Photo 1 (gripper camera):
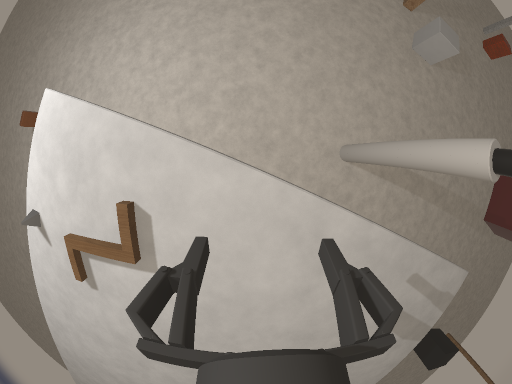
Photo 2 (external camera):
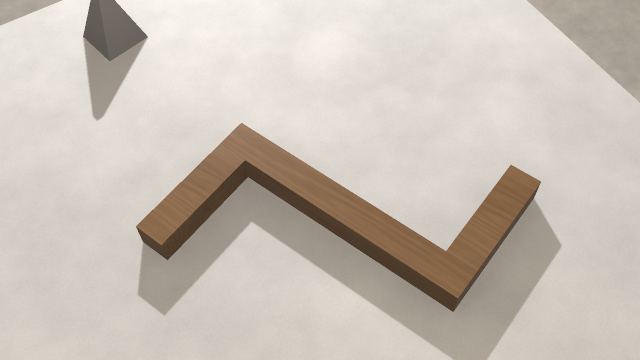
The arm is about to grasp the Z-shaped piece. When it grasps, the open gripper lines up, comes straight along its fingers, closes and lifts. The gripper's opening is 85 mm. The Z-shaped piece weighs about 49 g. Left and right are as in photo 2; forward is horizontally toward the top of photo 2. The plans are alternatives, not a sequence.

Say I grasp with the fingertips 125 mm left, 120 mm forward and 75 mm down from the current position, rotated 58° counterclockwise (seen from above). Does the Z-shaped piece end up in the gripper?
No.

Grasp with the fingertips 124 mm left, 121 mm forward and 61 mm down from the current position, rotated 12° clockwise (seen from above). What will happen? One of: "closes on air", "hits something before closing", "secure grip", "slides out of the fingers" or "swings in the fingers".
closes on air

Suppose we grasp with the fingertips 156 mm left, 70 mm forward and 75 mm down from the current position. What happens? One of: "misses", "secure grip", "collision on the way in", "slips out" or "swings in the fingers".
secure grip

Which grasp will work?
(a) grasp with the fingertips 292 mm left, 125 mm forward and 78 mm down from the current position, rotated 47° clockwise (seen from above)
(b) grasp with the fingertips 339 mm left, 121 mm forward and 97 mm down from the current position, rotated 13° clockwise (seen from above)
(a)

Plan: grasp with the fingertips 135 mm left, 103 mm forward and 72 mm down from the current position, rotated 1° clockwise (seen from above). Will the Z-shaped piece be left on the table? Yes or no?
No

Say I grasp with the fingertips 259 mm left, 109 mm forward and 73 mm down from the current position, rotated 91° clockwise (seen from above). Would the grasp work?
Yes.
